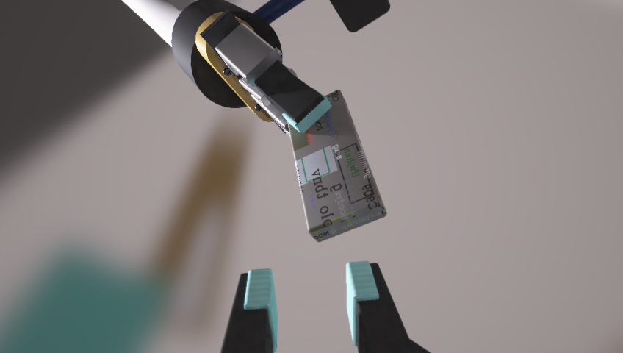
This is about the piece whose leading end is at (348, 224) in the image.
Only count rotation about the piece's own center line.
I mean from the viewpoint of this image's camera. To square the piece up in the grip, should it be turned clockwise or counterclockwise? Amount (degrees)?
Counterclockwise, 5°
